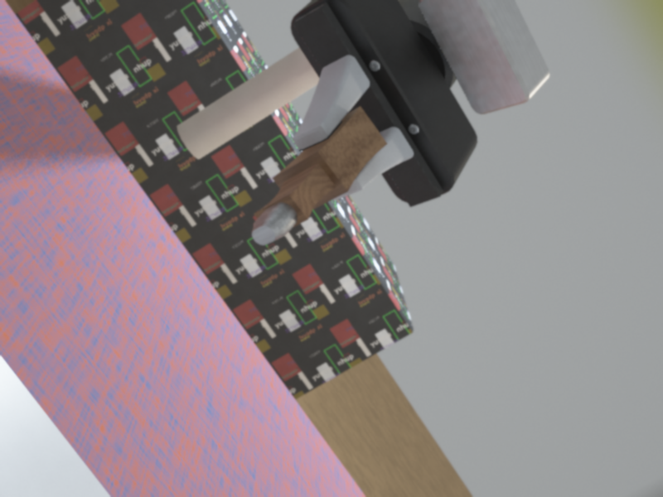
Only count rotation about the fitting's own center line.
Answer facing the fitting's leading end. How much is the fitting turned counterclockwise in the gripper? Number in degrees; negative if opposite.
5
